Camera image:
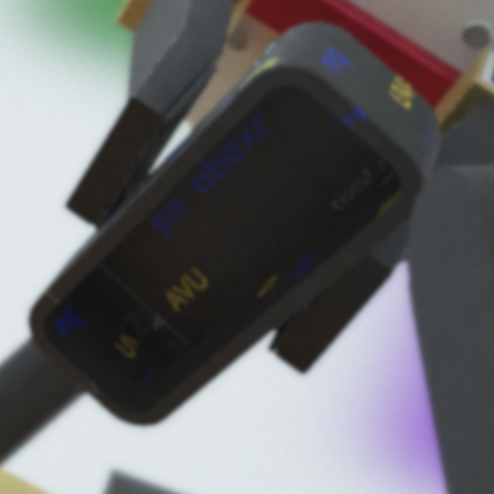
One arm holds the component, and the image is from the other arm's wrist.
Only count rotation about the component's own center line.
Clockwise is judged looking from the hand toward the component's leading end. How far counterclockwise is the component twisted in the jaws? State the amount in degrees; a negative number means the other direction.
9
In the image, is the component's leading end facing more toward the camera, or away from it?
toward
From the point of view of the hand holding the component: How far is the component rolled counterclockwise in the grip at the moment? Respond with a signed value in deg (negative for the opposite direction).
9
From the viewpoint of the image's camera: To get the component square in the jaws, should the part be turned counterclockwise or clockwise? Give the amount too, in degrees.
9° counterclockwise
